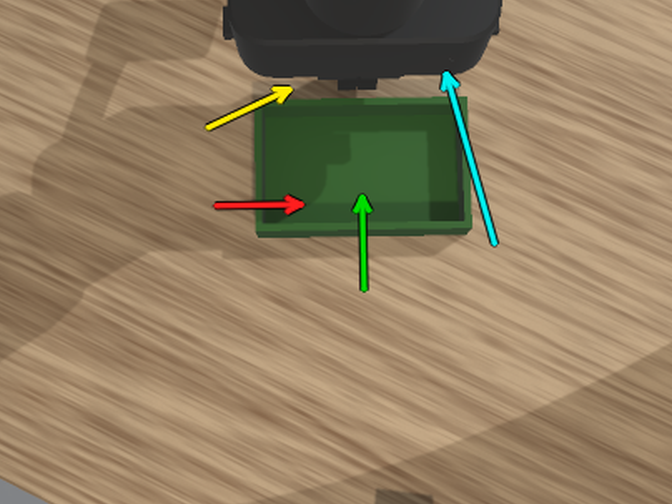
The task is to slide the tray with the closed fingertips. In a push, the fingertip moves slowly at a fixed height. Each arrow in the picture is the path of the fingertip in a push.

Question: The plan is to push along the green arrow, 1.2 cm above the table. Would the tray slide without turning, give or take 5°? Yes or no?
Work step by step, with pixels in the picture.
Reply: The push goes from [364, 289] to [362, 197].
In the picture, it goes mostly up.
The center of mass is at [361, 169].
The push's line passes through the center of mass.
Pushing up, through the center of mass, slides it with almost no turn.
Answer: Yes
